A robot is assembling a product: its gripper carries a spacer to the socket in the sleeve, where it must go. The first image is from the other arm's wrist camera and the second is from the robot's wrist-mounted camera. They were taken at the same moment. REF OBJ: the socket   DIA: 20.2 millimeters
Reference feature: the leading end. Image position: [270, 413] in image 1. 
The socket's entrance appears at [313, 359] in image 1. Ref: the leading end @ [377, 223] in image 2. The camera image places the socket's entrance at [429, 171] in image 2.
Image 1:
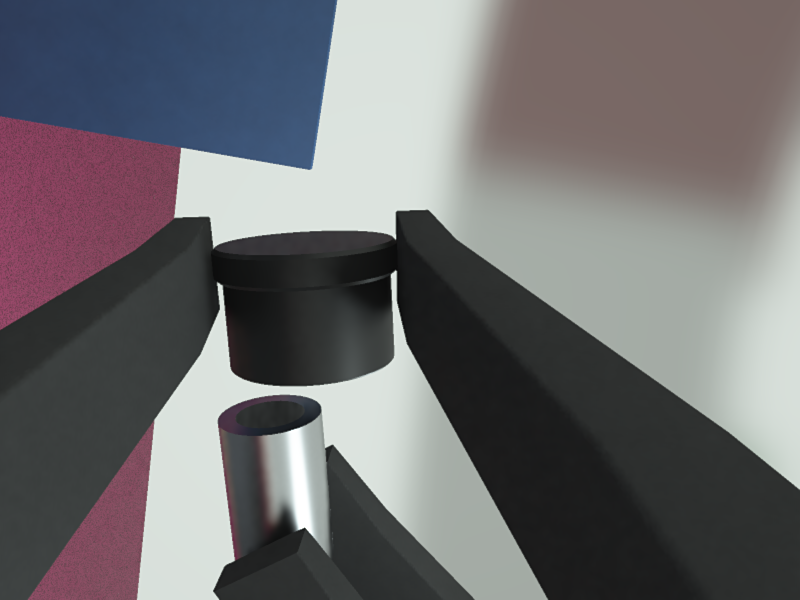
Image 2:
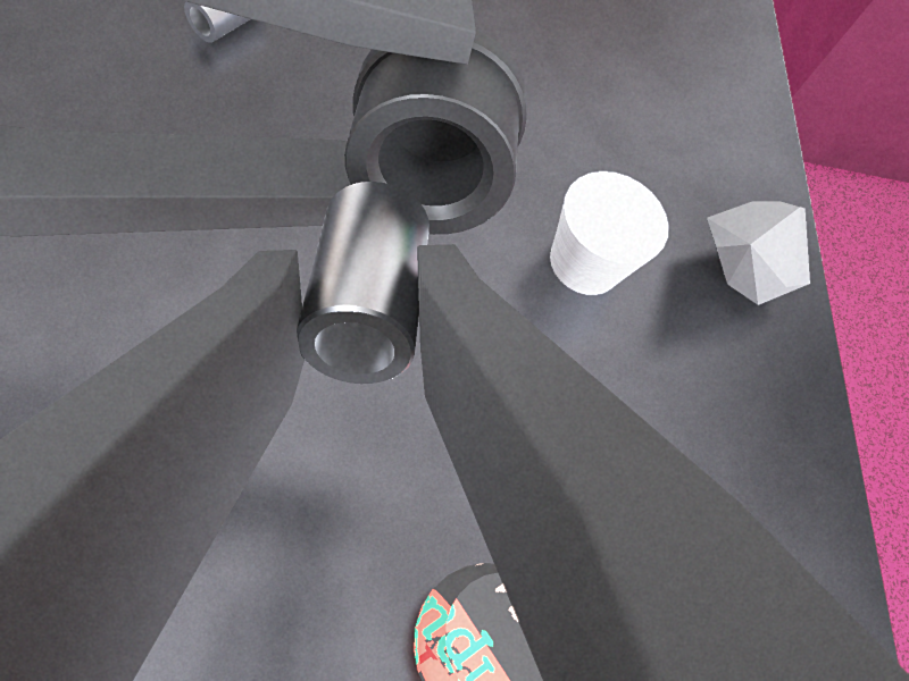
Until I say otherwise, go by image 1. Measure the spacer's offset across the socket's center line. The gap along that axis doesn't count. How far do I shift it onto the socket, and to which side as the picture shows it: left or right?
9.2 mm to the right

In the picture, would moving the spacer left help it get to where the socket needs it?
No

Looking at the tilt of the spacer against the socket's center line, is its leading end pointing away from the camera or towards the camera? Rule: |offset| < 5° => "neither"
neither

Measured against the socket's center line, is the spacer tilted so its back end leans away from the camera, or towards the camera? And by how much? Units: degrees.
away, 1°

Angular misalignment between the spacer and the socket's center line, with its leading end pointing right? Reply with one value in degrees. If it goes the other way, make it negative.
-1

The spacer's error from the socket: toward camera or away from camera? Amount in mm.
Toward camera, 6.9 mm.

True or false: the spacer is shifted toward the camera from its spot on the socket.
True
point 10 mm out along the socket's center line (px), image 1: [316, 406]
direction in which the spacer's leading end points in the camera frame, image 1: [-0.05, -0.97, -0.24]
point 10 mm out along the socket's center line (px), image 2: [424, 205]
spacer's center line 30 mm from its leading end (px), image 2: [356, 342]
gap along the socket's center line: 7.9 mm
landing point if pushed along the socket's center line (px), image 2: [383, 196]
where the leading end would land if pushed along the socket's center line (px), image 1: [266, 374]

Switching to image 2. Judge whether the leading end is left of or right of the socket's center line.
left

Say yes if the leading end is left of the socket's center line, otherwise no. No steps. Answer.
yes
